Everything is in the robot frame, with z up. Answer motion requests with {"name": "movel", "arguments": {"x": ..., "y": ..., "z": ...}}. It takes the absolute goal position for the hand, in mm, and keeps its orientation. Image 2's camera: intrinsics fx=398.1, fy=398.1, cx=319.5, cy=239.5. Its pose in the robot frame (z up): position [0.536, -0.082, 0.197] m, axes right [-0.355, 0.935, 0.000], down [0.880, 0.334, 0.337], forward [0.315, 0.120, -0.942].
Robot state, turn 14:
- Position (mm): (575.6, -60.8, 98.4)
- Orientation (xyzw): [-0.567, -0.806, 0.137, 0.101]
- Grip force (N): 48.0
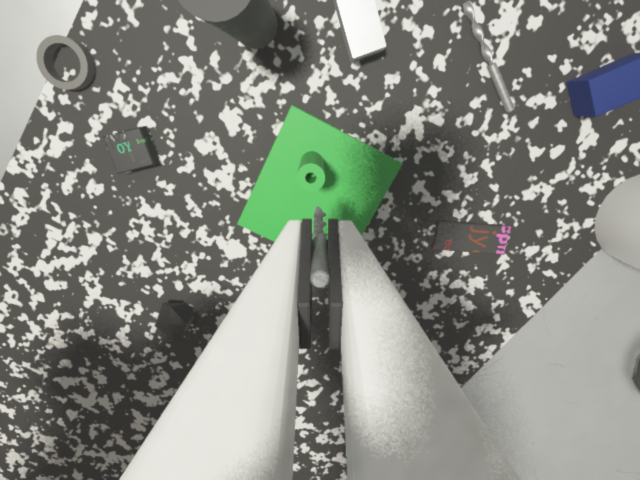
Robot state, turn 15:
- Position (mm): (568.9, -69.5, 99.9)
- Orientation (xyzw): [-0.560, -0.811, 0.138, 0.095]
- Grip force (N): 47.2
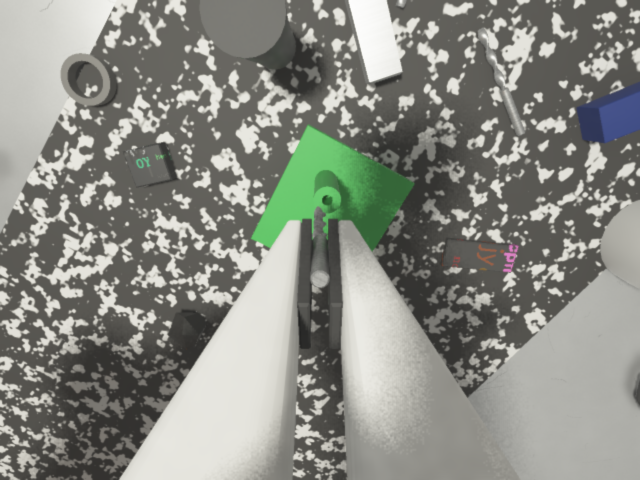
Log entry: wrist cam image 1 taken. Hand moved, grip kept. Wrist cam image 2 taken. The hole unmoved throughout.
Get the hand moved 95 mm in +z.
{"name": "movel", "arguments": {"x": 568.9, "y": -69.5, "z": 194.9}}
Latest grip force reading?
47.2 N
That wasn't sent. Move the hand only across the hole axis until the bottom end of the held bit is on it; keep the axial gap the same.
{"name": "movel", "arguments": {"x": 570.4, "y": -65.9, "z": 99.9}}
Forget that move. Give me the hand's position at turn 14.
(575.6, -60.8, 98.4)
